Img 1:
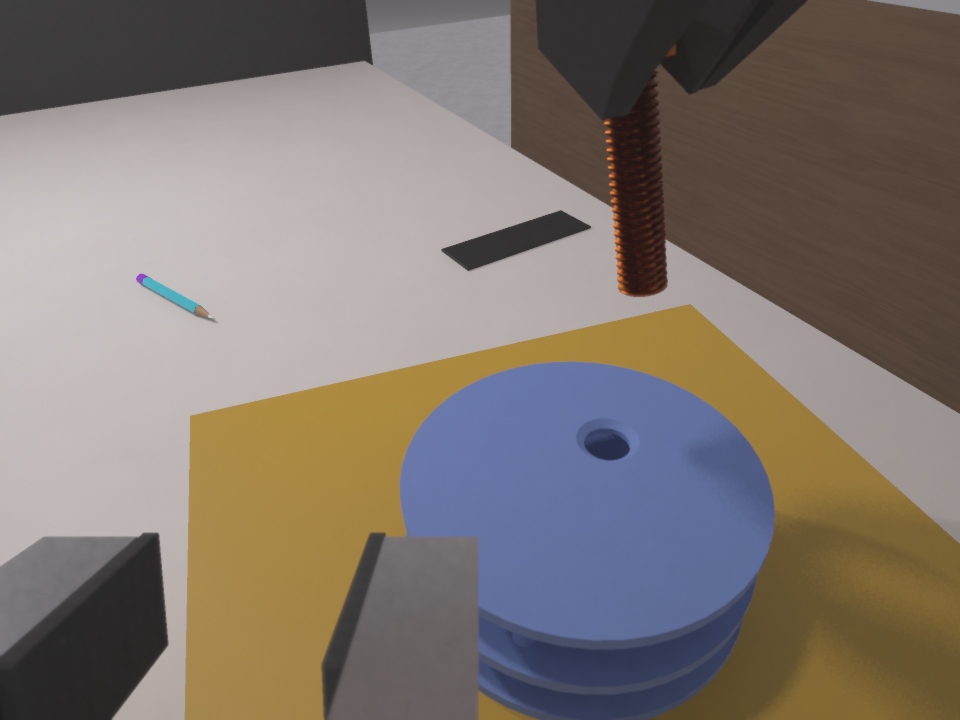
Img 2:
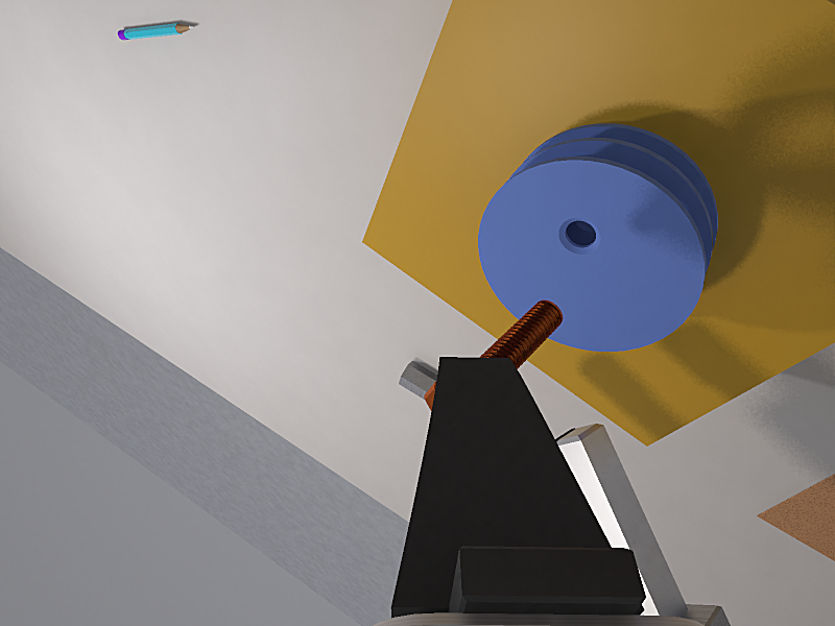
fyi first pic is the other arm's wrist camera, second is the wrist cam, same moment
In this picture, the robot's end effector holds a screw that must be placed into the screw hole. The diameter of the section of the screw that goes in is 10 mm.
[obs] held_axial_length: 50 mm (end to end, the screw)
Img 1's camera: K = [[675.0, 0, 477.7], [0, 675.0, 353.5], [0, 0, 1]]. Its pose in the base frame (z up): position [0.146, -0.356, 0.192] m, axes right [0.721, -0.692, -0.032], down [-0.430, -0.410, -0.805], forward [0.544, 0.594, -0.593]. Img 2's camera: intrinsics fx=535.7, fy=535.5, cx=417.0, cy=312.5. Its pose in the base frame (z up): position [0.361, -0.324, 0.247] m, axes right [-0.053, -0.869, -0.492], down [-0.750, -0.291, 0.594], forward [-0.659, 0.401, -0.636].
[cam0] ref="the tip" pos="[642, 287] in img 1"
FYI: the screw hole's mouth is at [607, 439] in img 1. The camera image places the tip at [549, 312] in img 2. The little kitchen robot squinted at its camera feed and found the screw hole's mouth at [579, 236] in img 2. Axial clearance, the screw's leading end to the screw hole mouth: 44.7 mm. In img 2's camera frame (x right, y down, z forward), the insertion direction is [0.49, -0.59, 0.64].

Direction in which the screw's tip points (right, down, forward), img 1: [0.17, 0.87, 0.46]
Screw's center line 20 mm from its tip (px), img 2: [512, 348]
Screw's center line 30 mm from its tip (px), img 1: [633, 135]
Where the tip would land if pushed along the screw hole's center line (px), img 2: [590, 239]
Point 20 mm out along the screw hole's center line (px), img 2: [561, 266]
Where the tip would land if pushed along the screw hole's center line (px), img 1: [622, 448]
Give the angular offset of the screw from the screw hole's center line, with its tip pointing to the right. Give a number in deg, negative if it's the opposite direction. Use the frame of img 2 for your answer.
11.3
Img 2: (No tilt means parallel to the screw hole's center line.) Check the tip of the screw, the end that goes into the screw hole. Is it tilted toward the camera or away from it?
Toward the camera
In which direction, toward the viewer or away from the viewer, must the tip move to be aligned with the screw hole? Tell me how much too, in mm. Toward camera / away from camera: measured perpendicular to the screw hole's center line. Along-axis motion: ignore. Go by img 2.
Away, 1.2 mm
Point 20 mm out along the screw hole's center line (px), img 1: [615, 374]
